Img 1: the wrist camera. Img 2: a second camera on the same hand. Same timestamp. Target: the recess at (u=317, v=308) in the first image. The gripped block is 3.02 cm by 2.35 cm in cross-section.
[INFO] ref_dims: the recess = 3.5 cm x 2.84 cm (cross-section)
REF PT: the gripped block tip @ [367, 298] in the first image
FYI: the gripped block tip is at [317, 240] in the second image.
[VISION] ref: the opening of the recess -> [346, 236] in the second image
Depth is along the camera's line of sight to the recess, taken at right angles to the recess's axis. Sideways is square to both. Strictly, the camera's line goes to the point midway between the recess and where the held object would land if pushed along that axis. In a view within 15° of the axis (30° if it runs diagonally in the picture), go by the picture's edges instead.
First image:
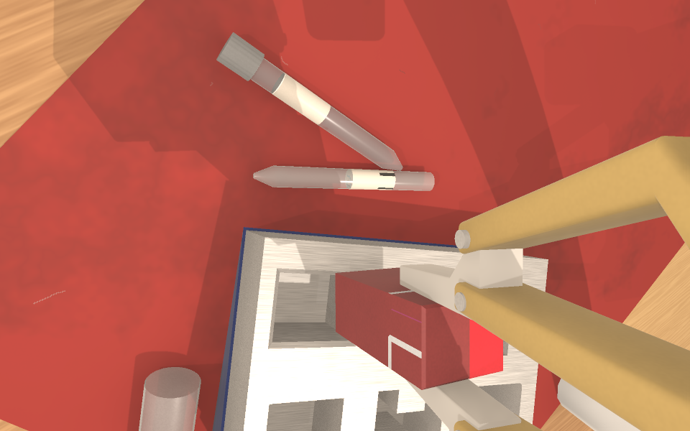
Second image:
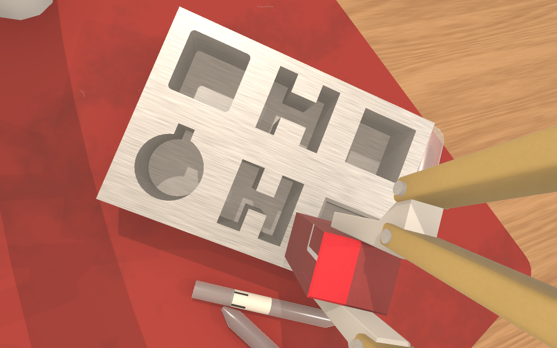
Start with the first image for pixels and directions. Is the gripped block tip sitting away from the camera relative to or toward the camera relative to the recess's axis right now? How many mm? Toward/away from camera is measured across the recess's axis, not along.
away, 13 mm
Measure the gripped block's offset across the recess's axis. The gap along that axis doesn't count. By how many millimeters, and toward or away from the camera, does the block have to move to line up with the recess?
13 mm toward the camera.
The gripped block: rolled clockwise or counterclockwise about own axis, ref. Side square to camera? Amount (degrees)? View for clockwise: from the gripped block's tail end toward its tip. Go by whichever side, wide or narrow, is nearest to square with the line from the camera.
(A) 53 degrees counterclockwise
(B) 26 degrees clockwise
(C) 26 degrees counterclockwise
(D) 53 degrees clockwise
C
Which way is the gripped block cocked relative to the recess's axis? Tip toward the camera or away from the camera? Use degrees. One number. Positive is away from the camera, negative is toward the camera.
-1
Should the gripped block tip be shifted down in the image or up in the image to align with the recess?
down
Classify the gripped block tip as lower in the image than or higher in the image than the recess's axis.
higher
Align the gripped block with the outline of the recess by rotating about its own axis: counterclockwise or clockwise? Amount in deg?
clockwise, 7 degrees
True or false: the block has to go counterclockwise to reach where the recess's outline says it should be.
False.
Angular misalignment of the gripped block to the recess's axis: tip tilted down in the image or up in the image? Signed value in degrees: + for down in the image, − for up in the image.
+1
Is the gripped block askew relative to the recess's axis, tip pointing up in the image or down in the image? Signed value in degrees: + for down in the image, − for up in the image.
+1
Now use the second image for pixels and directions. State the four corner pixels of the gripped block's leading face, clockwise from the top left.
[297, 213], [348, 227], [338, 267], [286, 254]
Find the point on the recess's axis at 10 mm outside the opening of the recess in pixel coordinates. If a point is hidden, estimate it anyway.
[353, 240]
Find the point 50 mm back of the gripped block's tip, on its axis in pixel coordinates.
[347, 267]
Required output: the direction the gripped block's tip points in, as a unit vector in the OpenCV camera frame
[-0.12, 0.01, 0.99]
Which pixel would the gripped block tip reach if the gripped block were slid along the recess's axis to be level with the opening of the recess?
[313, 237]
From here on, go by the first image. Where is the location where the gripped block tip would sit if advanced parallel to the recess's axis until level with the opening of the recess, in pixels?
[357, 293]
